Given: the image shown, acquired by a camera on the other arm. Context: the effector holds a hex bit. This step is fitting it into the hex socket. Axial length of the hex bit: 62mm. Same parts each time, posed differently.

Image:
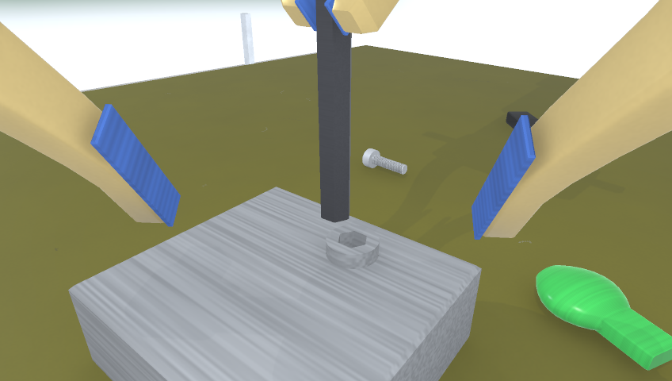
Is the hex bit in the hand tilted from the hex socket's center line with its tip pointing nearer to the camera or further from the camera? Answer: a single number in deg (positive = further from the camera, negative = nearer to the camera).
0
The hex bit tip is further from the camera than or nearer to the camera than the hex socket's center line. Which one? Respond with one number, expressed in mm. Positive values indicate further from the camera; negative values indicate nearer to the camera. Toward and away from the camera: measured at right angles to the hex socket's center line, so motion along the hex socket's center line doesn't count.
-2.3
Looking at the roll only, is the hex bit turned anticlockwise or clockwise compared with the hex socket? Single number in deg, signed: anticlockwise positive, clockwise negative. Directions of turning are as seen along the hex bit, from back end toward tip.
3

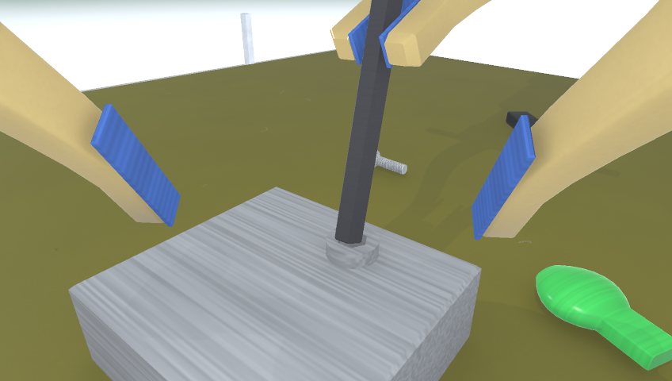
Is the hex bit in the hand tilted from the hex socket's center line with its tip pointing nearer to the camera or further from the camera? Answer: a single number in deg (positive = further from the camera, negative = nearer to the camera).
-13
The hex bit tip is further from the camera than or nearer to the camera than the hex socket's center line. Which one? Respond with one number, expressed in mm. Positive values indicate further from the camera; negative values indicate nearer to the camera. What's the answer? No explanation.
-1.5
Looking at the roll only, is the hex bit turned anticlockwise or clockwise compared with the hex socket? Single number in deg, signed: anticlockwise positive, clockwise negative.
6

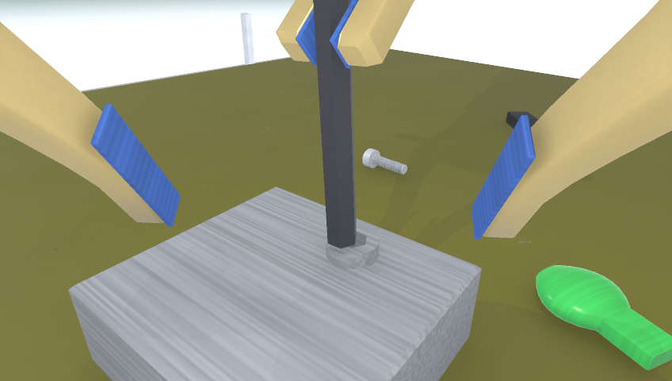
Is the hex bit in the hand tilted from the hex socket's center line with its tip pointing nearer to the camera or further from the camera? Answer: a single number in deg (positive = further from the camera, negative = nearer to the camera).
-2
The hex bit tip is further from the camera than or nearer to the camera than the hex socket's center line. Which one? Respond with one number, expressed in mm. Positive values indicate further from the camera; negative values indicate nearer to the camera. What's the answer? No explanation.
-3.8
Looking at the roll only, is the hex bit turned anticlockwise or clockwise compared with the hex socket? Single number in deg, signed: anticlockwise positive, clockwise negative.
1

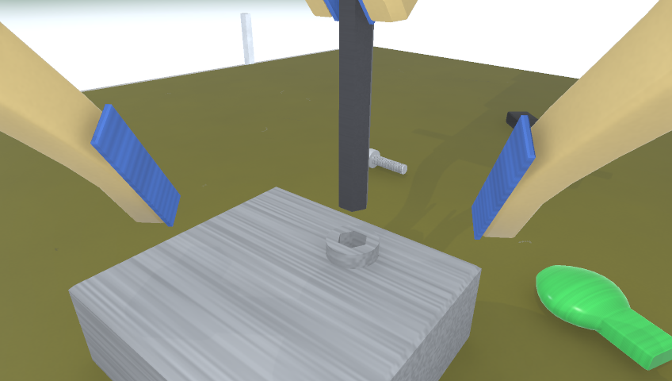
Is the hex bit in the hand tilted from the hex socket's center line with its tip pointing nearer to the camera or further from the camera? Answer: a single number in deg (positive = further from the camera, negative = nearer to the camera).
0
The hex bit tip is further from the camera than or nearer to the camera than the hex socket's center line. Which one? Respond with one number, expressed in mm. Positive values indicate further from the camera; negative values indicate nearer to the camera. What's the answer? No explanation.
0.0
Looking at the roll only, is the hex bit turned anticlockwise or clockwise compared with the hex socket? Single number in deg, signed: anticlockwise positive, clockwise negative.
0

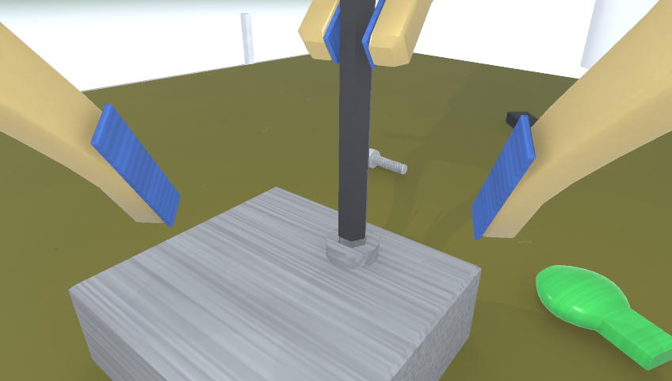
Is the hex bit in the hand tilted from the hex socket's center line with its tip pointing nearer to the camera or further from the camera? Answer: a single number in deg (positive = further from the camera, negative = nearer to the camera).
0
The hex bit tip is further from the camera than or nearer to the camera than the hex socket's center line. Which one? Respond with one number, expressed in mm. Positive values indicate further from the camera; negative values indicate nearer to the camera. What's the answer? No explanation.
0.1
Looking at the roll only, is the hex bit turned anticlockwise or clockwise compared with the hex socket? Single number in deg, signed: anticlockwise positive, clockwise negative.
0

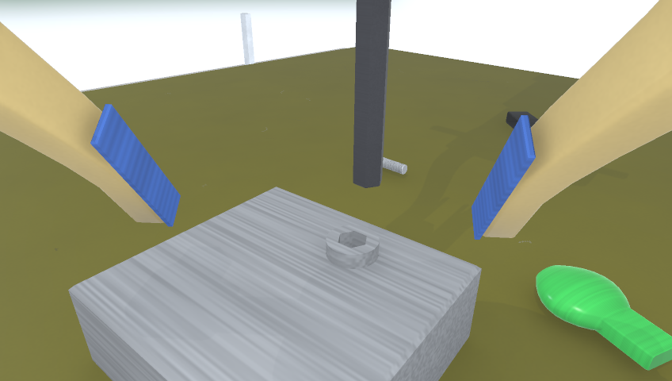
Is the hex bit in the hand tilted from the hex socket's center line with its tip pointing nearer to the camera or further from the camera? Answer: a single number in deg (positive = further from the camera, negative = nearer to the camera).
0
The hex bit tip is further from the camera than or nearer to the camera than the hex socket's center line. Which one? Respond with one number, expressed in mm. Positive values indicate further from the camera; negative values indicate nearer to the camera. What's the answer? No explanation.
4.0
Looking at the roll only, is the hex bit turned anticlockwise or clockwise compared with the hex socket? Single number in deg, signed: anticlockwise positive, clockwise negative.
-4

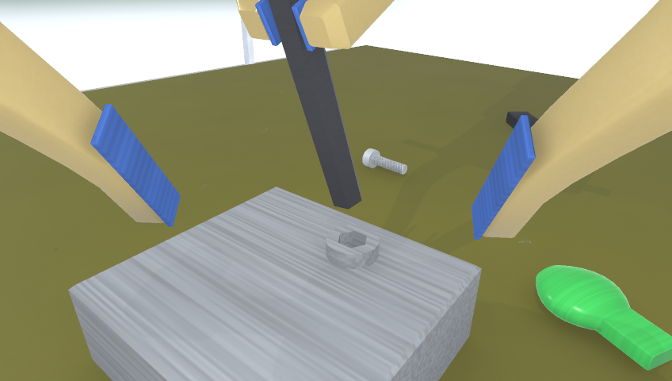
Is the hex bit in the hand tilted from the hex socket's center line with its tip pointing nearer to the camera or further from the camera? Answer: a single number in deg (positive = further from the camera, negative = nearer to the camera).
19
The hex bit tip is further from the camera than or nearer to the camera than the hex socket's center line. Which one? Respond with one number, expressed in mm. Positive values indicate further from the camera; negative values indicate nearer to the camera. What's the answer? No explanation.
-1.9
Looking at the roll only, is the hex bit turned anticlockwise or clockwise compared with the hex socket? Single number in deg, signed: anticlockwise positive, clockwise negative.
10

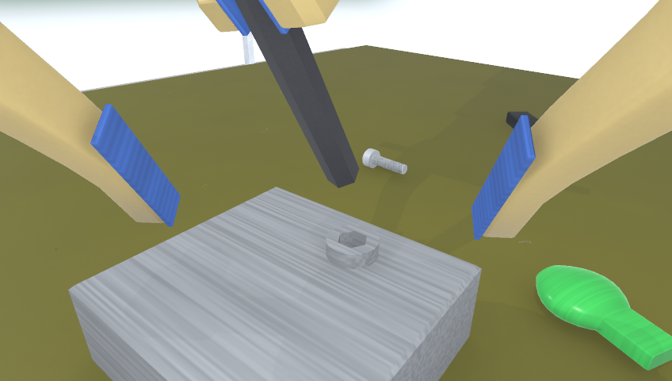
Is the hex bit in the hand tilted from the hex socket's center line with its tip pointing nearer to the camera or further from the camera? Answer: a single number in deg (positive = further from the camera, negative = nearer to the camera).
28
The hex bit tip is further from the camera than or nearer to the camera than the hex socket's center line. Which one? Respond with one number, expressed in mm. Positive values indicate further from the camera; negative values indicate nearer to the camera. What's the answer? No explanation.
-3.2
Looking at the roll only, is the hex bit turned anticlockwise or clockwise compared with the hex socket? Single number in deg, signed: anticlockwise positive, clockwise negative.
-14
